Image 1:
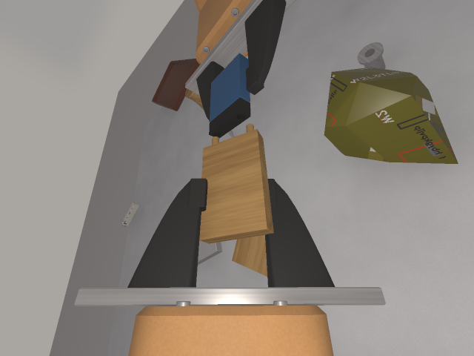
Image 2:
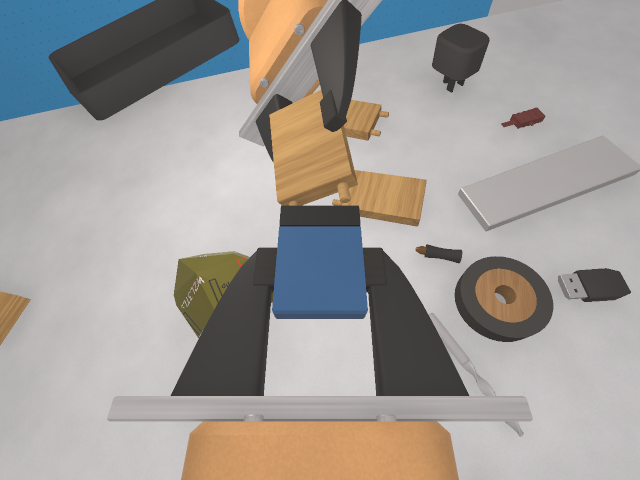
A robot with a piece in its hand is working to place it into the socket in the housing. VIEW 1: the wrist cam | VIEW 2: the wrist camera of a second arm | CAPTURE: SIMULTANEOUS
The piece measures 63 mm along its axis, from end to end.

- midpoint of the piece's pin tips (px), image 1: [232, 132]
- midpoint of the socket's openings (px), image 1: [228, 126]
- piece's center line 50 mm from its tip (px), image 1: [234, 211]
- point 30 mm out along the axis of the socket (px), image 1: [228, 173]
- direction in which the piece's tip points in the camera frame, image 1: [-0.03, -0.87, 0.49]
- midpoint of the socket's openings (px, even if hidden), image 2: [320, 211]
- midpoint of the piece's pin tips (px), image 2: [319, 210]
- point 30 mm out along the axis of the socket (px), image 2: [320, 158]
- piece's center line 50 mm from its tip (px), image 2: [306, 124]
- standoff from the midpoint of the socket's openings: 2.9 mm
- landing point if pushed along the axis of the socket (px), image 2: [319, 215]
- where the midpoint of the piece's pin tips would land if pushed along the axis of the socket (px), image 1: [232, 127]

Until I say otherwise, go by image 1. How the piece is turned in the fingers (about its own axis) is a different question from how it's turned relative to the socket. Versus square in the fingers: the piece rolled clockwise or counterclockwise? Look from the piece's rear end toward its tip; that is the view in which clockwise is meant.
counterclockwise

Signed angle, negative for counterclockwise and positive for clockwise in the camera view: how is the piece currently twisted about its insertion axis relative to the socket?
24°

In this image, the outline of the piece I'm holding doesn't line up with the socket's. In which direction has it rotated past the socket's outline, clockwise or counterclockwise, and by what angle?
Clockwise, 24°.

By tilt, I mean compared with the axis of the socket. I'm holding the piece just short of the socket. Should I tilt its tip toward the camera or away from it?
Toward the camera.

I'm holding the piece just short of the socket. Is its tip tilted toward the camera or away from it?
Away from the camera.

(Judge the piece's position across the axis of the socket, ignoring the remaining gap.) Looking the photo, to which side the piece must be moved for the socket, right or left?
Left

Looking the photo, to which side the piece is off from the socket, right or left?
Right

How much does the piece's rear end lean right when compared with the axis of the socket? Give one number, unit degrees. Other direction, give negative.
1

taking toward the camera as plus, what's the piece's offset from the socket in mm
-1.7 mm

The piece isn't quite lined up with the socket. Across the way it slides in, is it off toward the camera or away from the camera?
away
